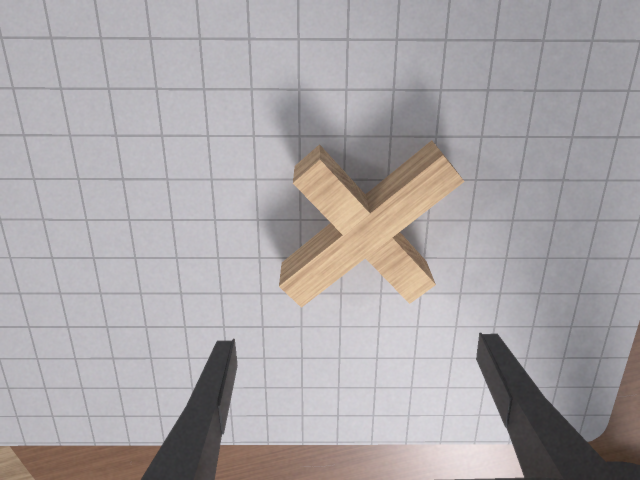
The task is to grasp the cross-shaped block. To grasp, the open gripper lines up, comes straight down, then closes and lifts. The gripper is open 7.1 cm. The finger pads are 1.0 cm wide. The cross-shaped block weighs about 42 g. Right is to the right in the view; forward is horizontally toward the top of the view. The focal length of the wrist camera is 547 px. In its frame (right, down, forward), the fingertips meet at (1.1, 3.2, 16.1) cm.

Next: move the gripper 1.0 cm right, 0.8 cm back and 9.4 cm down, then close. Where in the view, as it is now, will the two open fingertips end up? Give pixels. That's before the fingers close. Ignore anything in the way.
(286, 239) and (442, 236)

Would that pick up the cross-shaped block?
No

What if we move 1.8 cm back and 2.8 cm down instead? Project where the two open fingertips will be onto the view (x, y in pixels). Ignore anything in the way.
(249, 344) and (449, 339)

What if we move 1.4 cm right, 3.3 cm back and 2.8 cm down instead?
(290, 377) and (483, 372)

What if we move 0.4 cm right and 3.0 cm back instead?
(255, 428) and (479, 422)

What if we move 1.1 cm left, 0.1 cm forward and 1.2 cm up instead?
(189, 377) and (448, 370)

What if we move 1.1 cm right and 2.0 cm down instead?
(276, 313) and (493, 308)

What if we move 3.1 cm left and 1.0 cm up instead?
(119, 374) and (375, 368)

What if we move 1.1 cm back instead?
(238, 380) and (473, 374)

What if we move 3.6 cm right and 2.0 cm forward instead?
(361, 293) and (615, 287)
